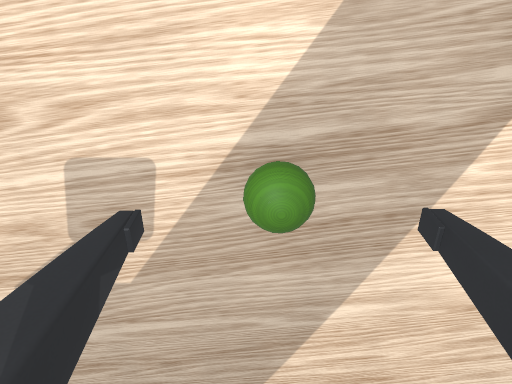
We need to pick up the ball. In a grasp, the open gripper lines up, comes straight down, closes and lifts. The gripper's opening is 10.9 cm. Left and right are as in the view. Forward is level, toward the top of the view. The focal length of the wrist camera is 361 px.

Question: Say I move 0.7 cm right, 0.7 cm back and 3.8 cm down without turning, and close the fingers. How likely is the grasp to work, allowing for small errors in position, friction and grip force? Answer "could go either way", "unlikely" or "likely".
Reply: likely

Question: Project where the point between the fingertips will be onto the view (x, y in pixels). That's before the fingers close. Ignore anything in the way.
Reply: [289, 192]

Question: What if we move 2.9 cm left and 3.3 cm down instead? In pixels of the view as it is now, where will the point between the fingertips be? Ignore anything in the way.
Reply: [215, 183]

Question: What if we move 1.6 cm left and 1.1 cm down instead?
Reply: [240, 205]

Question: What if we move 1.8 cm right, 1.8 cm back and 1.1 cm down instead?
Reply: [318, 241]

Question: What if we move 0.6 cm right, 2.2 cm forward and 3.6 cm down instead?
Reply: [291, 136]

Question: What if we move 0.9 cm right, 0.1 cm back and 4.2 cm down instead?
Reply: [294, 178]

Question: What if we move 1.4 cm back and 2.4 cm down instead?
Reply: [276, 217]

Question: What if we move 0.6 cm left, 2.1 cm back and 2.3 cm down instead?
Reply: [263, 232]

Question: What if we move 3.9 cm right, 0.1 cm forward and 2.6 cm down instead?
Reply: [361, 187]
